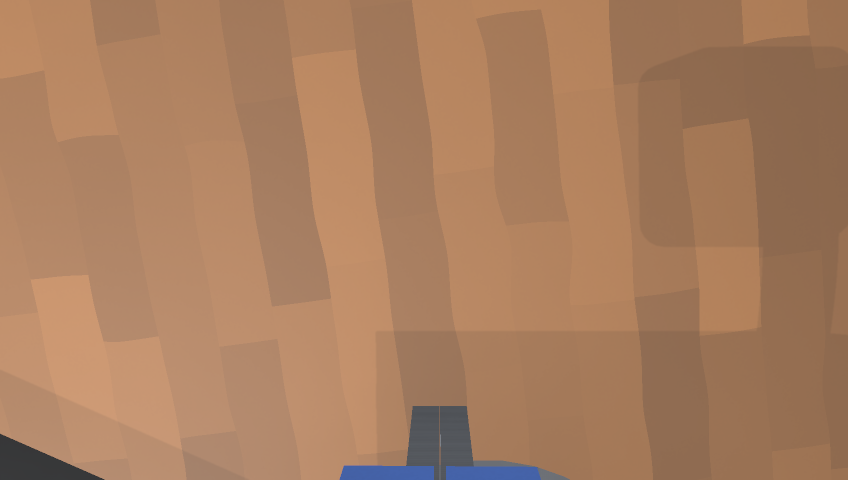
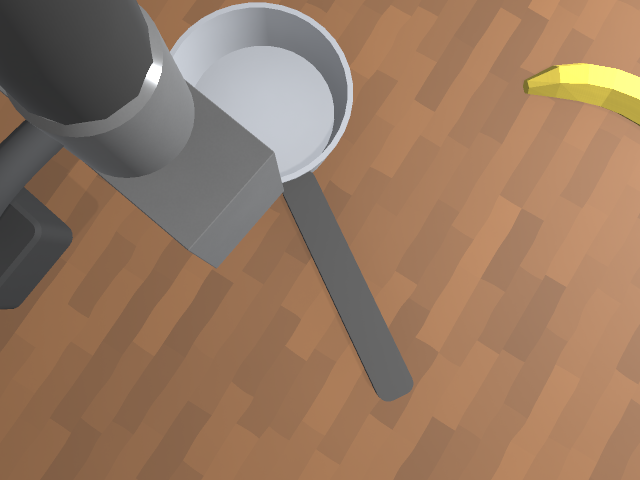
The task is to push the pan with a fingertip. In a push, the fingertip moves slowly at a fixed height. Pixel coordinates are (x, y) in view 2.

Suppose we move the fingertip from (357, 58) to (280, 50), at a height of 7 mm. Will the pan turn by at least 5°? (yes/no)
yes
